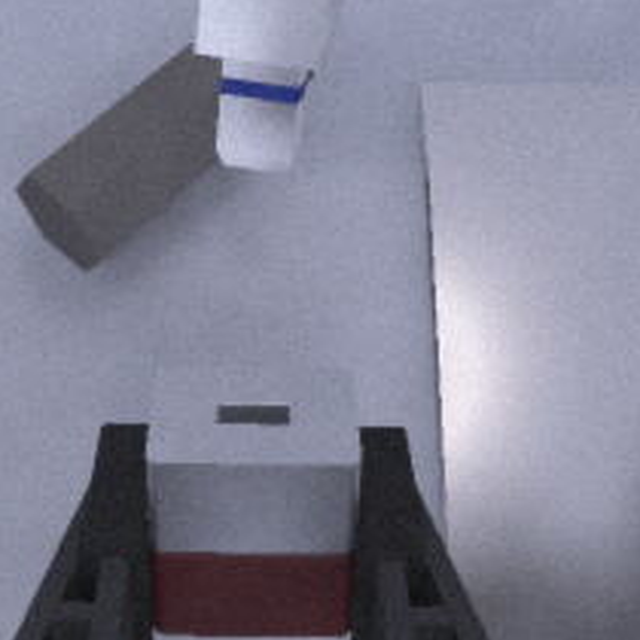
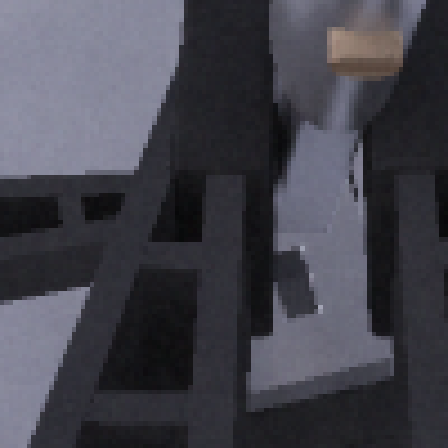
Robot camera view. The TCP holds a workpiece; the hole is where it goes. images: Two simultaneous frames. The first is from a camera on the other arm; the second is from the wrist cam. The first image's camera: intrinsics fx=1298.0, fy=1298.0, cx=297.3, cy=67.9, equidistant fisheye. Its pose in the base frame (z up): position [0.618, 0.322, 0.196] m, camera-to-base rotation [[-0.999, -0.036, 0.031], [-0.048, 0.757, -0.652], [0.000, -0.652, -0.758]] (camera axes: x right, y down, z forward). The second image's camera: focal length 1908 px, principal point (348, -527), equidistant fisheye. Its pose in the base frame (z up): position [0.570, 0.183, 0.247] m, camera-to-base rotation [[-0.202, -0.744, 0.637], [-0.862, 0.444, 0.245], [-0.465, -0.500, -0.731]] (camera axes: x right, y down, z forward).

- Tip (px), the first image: (257, 165)
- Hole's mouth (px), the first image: (253, 413)
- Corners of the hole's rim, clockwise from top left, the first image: (218, 403), (289, 404), (290, 423), (217, 422)
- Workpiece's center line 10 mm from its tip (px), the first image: (265, 56)
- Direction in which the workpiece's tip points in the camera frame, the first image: [-0.08, 0.96, 0.27]
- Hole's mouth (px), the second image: (293, 282)
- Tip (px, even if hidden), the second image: (288, 197)
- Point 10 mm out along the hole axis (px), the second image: (292, 253)
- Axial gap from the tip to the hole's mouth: 26.9 mm
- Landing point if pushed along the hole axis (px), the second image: (293, 282)
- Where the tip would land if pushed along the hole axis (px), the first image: (254, 413)

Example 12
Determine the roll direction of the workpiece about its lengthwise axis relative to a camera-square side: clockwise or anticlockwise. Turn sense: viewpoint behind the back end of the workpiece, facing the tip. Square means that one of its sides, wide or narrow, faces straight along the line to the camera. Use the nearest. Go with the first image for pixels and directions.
Clockwise

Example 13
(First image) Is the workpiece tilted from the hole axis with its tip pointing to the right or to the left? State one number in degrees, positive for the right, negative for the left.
-4

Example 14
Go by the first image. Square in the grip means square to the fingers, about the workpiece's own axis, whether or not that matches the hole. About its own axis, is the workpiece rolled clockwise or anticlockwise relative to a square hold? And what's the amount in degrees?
0°

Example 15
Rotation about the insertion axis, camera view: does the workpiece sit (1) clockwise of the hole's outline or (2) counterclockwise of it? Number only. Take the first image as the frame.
1
